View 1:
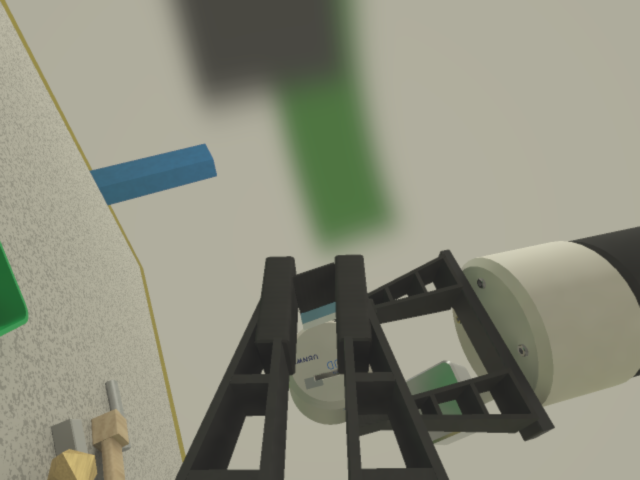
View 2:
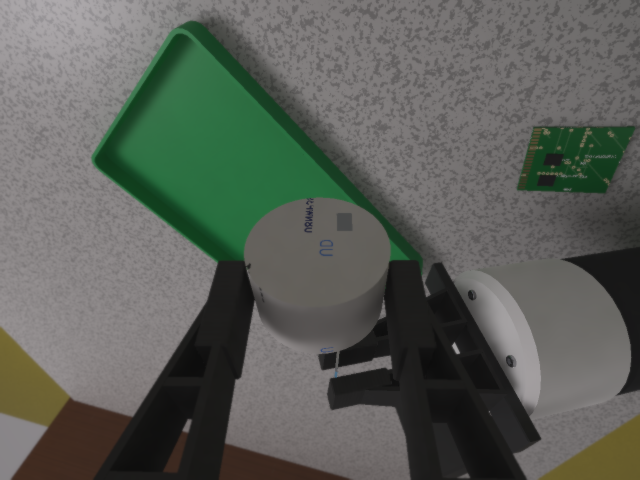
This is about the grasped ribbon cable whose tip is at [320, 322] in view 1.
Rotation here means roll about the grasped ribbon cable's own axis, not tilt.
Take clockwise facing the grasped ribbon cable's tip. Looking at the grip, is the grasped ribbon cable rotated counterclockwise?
no
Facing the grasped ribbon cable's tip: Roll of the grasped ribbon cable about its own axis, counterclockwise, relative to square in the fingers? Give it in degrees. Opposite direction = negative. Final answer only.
-20
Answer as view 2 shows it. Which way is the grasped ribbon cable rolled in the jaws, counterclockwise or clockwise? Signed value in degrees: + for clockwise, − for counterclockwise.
20
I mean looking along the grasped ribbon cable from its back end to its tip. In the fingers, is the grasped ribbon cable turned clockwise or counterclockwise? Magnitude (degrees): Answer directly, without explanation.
counterclockwise, 20 degrees
